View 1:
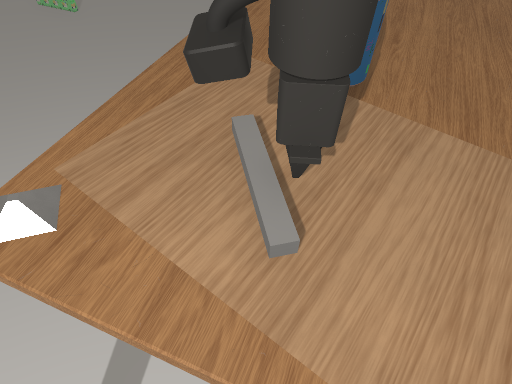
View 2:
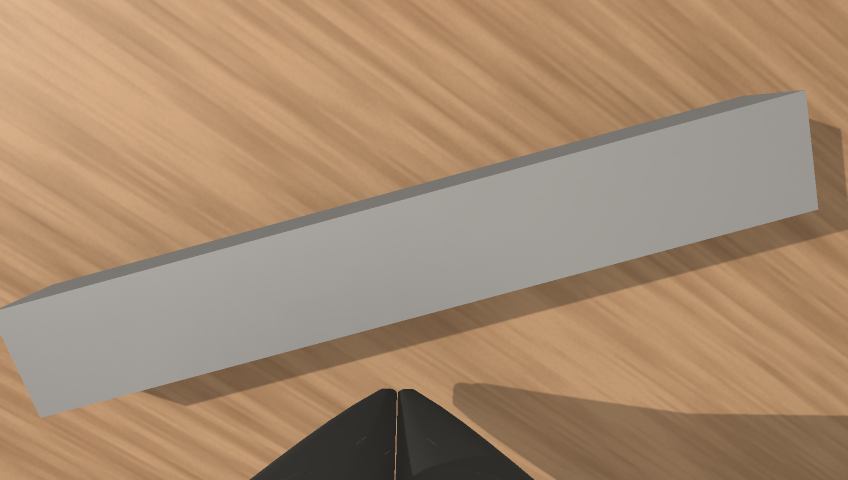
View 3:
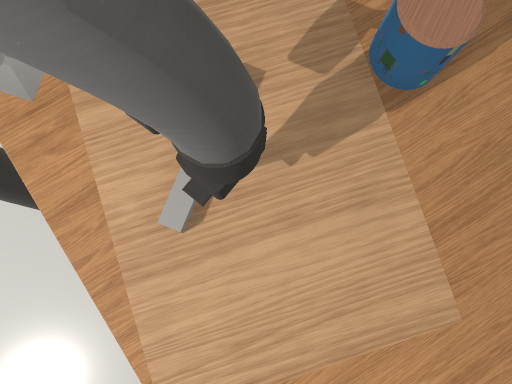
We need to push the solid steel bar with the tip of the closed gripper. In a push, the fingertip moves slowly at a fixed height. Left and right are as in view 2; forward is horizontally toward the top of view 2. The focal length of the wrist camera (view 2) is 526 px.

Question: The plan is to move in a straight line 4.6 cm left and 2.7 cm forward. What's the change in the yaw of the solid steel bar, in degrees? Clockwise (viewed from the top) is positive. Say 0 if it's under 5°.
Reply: 14

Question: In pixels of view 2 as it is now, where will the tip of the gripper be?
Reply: [171, 288]
